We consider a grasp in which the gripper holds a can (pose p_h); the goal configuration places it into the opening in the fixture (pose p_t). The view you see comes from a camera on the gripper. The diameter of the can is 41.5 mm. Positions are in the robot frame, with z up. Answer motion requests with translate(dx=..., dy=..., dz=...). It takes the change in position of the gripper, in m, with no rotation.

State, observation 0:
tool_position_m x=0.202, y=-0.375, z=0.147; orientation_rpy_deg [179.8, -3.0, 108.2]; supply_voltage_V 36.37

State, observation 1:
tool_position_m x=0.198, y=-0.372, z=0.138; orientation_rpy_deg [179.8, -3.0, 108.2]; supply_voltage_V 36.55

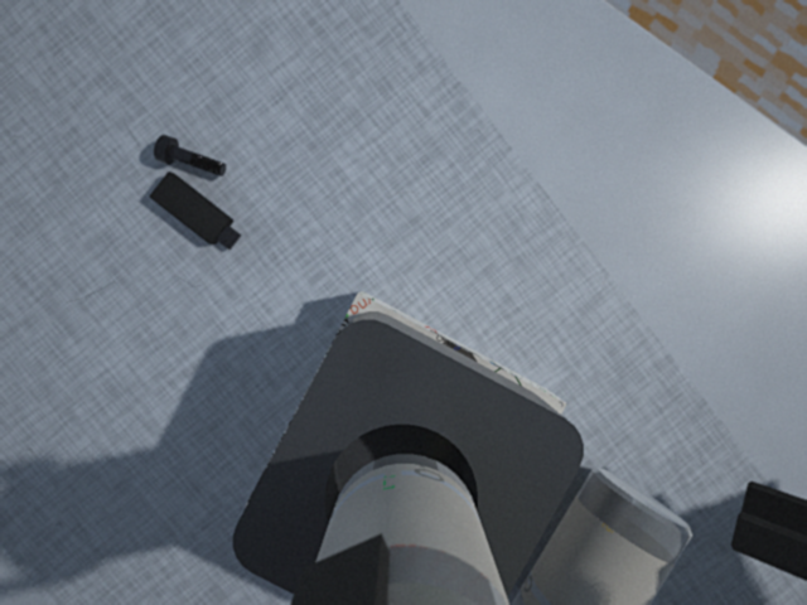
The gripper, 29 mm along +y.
translate(dx=0.000, dy=0.029, dz=0.000)
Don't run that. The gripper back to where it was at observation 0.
translate(dx=0.004, dy=-0.003, dz=0.009)
